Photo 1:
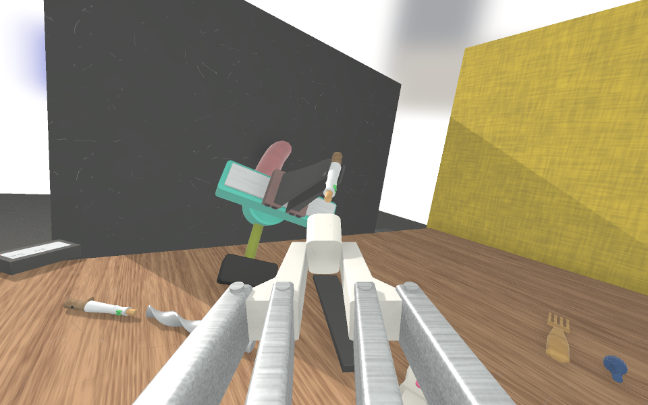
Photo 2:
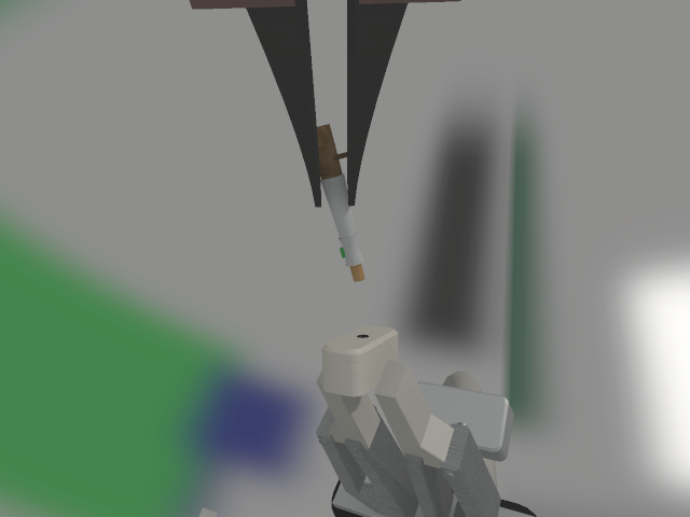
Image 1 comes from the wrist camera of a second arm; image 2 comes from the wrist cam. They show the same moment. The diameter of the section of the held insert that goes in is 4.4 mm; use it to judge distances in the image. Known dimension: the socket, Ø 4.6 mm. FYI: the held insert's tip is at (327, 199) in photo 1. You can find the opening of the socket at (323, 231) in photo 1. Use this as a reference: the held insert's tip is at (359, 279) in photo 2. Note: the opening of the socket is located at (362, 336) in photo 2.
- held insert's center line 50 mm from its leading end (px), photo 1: (336, 160)
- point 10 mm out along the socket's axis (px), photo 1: (323, 217)
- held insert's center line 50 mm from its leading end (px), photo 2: (324, 146)
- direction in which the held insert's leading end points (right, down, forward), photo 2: [0.25, 0.94, 0.22]
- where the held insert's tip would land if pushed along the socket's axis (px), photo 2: (360, 333)
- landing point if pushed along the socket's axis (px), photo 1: (328, 228)

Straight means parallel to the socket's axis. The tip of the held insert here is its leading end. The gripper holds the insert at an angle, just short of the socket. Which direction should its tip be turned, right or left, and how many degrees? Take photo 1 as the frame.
Right, 8 degrees

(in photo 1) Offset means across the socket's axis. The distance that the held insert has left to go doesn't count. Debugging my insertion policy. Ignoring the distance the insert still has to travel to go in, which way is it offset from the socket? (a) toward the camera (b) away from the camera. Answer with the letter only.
a

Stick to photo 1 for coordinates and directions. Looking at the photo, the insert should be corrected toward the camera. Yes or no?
No

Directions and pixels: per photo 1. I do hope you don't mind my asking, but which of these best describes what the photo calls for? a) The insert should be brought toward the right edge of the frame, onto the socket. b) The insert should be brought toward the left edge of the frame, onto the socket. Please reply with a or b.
b

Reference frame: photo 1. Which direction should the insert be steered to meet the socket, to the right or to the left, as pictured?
It should be steered to the left.

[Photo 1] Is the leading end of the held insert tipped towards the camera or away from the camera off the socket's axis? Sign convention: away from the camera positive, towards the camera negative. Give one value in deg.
-13

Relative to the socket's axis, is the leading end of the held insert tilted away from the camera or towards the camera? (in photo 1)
towards

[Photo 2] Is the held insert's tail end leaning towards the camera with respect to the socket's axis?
yes

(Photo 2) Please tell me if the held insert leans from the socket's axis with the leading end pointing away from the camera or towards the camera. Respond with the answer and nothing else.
away
